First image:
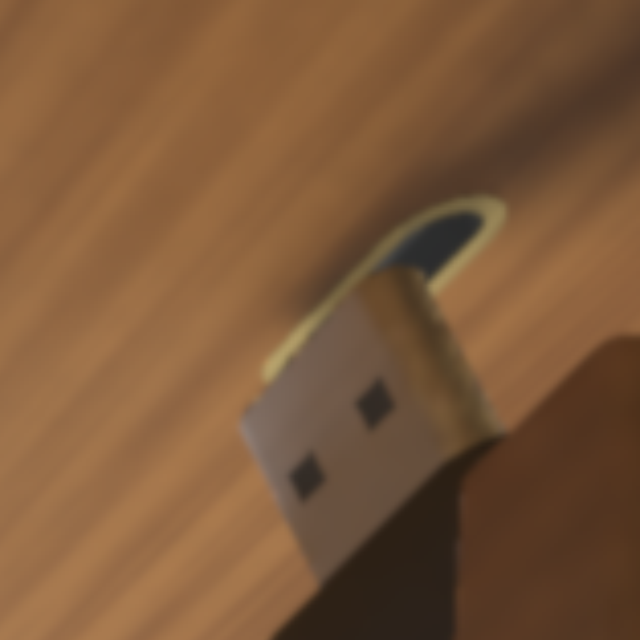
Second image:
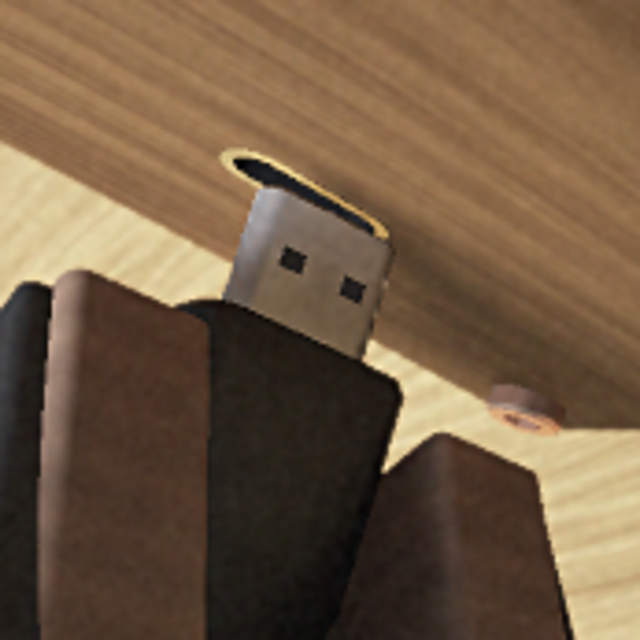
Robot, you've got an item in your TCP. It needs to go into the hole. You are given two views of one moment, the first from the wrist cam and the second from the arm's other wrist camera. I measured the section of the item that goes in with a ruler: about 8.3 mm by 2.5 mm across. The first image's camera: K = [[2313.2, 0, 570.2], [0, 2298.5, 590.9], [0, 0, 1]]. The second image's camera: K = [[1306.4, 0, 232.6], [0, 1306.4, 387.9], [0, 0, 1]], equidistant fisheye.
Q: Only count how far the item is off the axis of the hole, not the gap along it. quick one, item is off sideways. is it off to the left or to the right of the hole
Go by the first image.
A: to the left
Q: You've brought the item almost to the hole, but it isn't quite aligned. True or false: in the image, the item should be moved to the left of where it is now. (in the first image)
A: False
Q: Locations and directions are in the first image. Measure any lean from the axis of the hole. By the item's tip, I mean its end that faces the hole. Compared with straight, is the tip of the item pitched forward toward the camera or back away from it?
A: The tip is pitched back away from the camera.
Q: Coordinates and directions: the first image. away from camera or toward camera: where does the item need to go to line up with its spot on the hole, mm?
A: away from camera, 3 mm
